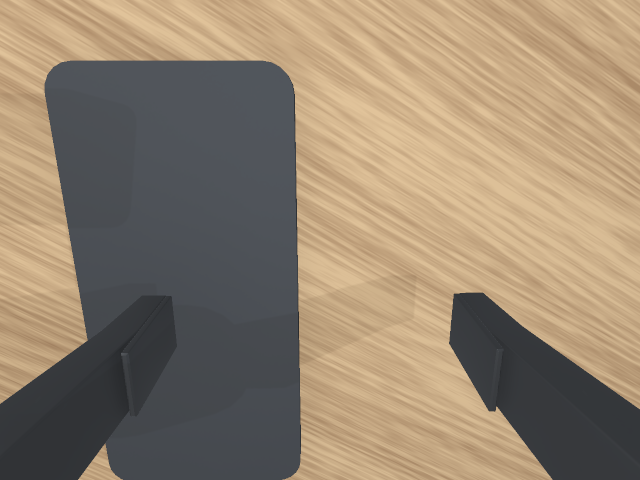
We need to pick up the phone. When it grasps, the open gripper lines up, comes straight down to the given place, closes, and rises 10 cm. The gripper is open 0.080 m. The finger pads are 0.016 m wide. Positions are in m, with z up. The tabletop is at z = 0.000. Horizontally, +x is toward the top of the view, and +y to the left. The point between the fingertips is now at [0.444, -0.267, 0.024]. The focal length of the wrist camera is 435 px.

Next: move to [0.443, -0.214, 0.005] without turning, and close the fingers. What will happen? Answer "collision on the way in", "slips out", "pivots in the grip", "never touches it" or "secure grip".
collision on the way in

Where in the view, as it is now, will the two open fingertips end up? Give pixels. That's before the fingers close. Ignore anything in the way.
[32, 300] and [276, 298]

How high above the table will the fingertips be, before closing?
0.005 m

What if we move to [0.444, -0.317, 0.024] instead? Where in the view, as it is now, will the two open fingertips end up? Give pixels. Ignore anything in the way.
[351, 319] and [623, 317]

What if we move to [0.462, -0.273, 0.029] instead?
[185, 272] and [485, 269]

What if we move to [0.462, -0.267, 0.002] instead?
[189, 241] and [435, 239]

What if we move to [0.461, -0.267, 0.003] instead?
[189, 246] and [435, 244]

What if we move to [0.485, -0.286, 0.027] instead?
[230, 183] and [541, 181]

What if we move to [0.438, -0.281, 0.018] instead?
[228, 331] and [488, 328]
